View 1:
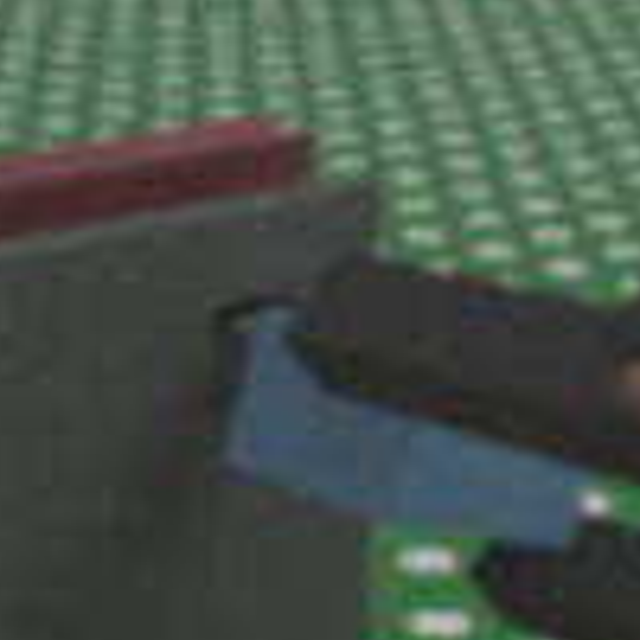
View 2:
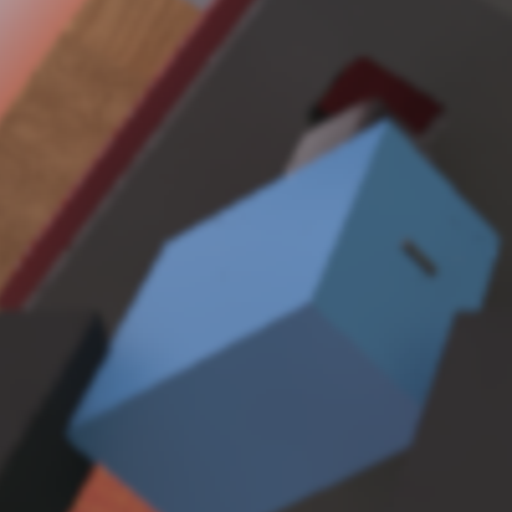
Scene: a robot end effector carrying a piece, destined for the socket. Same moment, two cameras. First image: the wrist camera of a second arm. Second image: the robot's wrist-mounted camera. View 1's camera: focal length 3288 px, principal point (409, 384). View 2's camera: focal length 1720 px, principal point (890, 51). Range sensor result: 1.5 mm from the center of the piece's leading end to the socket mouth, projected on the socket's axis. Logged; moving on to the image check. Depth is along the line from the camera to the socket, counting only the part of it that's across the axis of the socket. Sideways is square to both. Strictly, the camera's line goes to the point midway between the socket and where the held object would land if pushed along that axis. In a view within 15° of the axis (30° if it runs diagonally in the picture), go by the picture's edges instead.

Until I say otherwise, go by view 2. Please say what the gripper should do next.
Turn the piece 18° counterclockwise, as seen from its rear end. Move the piece 0.0008 m left and 0.0023 m towards the camera. Then guide it straight in.
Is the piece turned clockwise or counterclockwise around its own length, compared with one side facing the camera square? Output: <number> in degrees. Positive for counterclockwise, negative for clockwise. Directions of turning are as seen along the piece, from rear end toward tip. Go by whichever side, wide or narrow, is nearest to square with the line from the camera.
-31
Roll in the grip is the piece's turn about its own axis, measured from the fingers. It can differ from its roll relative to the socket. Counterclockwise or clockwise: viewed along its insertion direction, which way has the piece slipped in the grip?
It has slipped counterclockwise in the grip.
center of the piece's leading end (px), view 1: (246, 369)
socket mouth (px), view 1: (253, 347)
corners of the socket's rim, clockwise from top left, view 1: (215, 308), (291, 291), (289, 386), (215, 404)
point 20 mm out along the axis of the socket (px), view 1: (409, 398)
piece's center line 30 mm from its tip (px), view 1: (483, 451)
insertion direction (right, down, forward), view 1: [-0.69, -0.22, 0.69]
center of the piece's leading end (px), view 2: (372, 151)
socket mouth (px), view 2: (376, 116)
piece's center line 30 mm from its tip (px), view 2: (261, 408)
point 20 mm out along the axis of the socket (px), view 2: (310, 269)
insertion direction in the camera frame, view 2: [-0.01, -0.52, 0.85]
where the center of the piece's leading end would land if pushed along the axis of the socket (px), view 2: (376, 141)
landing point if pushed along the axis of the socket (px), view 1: (235, 365)
